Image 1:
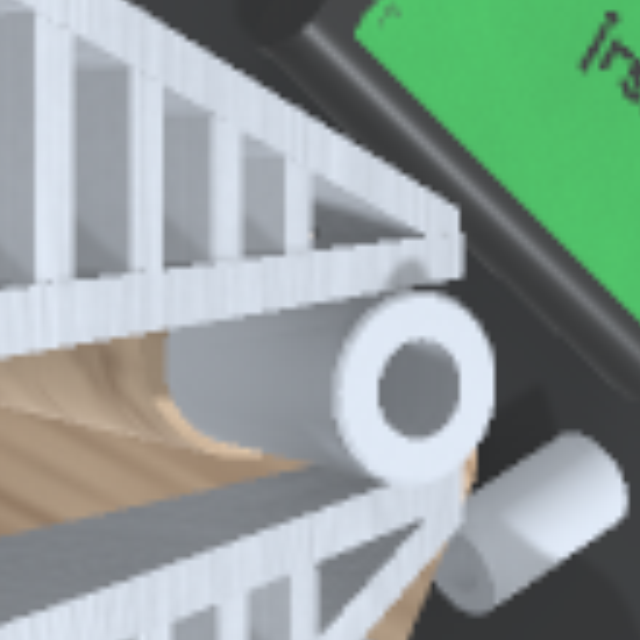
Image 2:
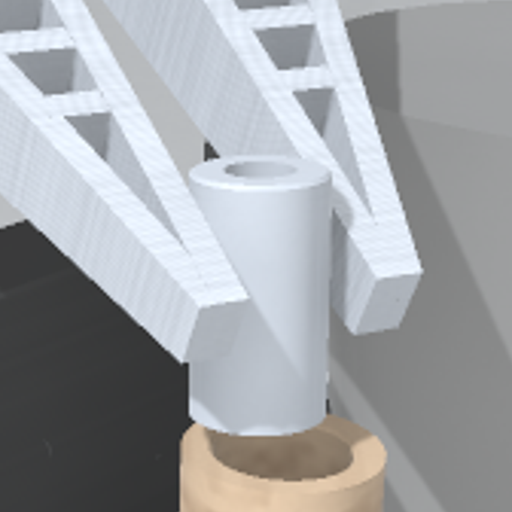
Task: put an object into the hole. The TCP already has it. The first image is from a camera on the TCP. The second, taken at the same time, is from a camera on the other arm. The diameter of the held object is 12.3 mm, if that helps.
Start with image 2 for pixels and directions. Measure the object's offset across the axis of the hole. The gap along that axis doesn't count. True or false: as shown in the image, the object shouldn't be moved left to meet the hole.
True
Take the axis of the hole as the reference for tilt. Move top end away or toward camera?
toward
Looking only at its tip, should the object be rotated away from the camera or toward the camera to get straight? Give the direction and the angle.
Away from the camera, 3°
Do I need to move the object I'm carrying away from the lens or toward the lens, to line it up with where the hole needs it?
I need to move it toward the lens.
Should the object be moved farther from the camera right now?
No
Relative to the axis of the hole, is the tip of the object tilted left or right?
right
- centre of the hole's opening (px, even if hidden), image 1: [247, 332]
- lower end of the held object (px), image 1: [241, 357]
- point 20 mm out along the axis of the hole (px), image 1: [418, 356]
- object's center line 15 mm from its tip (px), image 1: [356, 378]
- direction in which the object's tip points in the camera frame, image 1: [-0.63, 0.00, 0.78]
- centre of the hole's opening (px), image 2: [283, 447]
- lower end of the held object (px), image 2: [256, 410]
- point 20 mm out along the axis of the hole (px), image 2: [294, 235]
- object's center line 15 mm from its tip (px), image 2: [259, 250]
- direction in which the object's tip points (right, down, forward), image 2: [0.03, 0.95, 0.30]
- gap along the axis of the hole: 2.8 mm
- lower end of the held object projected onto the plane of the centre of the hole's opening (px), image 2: [255, 439]
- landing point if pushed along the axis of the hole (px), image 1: [219, 354]
